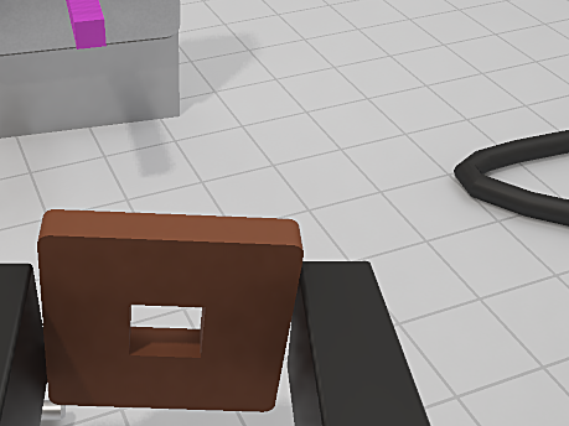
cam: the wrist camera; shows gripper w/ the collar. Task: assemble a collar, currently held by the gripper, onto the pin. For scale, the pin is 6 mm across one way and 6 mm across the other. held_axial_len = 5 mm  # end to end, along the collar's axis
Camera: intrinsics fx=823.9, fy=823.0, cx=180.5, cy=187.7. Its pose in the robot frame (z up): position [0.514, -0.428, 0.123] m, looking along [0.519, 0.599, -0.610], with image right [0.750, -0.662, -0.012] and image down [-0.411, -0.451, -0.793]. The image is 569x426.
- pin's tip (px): [90, 34]
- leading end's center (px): [166, 303]
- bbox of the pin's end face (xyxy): [74, 19, 106, 49]
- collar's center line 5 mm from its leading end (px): [166, 330]
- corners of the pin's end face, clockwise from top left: [74, 22], [104, 19], [106, 46], [76, 49]
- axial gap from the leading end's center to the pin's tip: 70.0 mm
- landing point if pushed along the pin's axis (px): [102, 63]
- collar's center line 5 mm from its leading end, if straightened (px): [173, 329]

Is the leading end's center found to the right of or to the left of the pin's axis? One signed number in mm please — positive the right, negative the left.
0.8

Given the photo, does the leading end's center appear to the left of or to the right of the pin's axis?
right

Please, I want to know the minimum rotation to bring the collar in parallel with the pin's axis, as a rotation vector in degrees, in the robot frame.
[0, 0, 12]

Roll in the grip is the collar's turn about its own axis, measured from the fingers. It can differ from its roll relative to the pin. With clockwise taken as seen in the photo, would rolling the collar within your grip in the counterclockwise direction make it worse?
No

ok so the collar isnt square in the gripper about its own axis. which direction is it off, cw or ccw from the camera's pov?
cw

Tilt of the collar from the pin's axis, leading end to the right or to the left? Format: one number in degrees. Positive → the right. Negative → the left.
12

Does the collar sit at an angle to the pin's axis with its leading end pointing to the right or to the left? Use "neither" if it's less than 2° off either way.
right

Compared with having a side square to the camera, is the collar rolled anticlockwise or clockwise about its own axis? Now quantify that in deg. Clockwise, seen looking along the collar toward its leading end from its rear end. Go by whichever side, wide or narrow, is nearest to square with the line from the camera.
clockwise, 1°

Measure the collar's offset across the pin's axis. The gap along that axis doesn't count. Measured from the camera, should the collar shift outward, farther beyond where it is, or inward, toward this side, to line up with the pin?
Inward

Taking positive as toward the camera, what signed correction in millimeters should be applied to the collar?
+7.1 mm

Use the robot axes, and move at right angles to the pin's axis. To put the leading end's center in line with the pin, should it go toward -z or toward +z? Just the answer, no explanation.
+z

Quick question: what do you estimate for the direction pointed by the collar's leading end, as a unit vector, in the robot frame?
[0.66, 0.75, 0.00]

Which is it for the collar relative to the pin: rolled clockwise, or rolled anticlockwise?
clockwise
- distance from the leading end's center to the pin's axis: 7.1 mm
